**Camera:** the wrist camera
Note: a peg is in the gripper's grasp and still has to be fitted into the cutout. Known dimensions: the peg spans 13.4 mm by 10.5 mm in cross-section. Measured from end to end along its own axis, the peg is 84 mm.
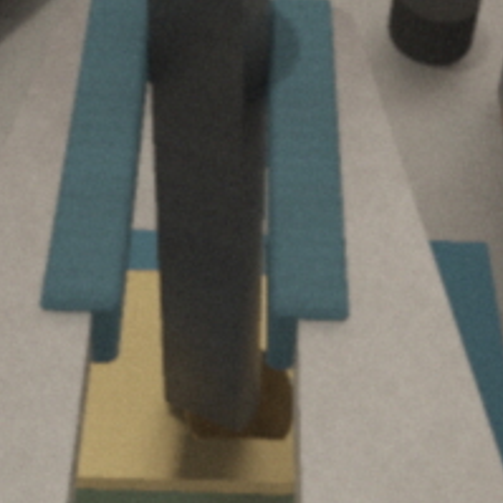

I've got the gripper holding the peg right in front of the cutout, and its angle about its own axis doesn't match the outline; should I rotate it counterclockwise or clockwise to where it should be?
Rotate it 20° counterclockwise.

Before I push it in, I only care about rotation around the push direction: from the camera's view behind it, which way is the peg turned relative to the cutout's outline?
Clockwise

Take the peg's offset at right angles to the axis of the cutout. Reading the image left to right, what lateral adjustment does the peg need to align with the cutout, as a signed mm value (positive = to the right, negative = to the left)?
+4.1 mm

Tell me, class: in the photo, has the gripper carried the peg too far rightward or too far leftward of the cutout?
It has carried it too far leftward.

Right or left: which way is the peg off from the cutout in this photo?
It's off to the left.

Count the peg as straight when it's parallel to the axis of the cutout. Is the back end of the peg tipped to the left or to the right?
left

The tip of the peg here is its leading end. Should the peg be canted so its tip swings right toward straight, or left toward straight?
Left

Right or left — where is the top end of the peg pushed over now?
It is pushed over to the left.
